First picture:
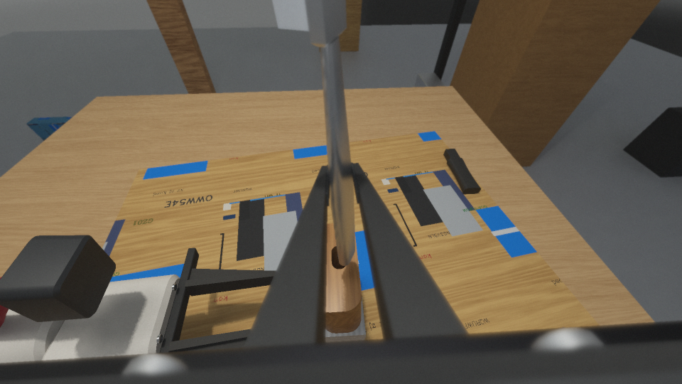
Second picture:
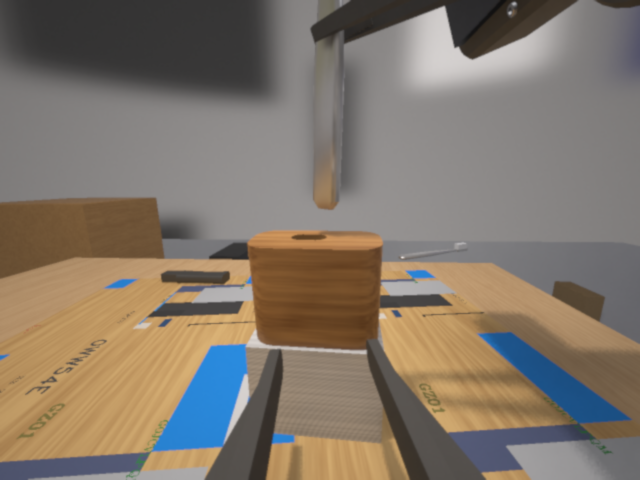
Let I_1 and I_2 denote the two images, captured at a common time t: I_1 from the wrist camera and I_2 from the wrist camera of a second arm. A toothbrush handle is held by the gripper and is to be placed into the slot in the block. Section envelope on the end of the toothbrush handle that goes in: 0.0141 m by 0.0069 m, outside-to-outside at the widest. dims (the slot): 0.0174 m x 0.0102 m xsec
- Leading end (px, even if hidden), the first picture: (347, 258)
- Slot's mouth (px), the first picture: (339, 256)
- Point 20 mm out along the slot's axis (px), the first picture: (336, 241)
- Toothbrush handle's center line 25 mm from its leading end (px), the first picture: (345, 237)
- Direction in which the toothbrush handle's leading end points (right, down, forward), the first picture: [0.07, 0.64, 0.76]
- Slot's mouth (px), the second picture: (308, 237)
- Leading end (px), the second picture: (325, 208)
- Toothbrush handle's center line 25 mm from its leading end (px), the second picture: (327, 154)
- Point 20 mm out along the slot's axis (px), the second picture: (307, 195)
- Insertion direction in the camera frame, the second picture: [0.02, 0.96, 0.29]
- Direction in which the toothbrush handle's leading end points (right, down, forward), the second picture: [-0.02, 0.96, 0.29]
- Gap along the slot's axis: 1.30 cm
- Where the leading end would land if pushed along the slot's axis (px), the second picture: (326, 234)
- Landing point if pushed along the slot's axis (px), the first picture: (348, 267)
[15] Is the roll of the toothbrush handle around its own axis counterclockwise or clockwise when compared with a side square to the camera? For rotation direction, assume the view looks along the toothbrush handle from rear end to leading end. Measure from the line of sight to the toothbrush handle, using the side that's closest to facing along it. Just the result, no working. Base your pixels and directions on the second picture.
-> Clockwise
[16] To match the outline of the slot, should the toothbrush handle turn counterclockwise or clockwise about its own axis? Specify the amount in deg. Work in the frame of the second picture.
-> Counterclockwise, 29°
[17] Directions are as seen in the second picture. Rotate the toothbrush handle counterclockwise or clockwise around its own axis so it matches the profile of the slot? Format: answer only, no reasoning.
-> Counterclockwise
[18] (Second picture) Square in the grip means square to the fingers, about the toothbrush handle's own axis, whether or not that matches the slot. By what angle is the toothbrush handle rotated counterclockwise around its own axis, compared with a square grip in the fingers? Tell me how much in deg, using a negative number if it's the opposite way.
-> -29
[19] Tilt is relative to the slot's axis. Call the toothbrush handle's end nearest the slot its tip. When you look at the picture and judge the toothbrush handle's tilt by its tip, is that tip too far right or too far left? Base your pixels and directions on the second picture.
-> The tip is too far left.
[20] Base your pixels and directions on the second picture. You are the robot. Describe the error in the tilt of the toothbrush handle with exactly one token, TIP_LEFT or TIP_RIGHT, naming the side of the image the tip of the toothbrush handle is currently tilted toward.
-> TIP_LEFT
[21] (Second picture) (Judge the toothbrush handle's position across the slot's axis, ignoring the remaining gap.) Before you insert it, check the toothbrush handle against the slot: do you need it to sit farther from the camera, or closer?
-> Closer
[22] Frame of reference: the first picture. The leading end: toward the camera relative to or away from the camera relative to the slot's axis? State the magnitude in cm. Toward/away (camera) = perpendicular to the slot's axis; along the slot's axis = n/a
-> Toward, 0.81 cm
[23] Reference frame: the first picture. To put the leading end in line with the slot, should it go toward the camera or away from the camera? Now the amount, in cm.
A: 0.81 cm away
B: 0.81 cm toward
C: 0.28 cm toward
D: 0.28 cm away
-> A
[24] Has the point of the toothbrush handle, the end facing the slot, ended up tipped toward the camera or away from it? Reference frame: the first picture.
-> Away from it
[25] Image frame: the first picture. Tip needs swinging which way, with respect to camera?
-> Toward the camera.
